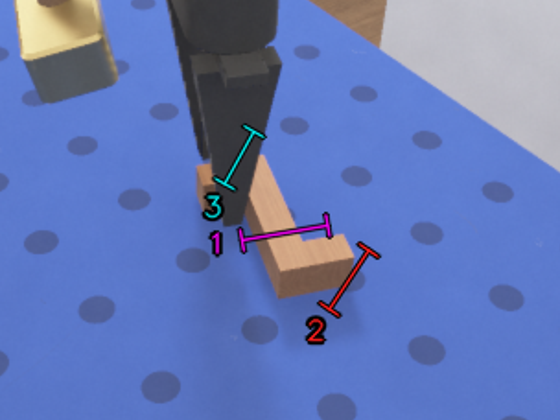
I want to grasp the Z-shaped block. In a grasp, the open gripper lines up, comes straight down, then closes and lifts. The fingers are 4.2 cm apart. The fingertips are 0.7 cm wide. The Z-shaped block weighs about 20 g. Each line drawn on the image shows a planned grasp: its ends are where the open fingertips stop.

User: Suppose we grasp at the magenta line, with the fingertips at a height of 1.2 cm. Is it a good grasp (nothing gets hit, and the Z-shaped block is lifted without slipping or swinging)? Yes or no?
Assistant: Yes
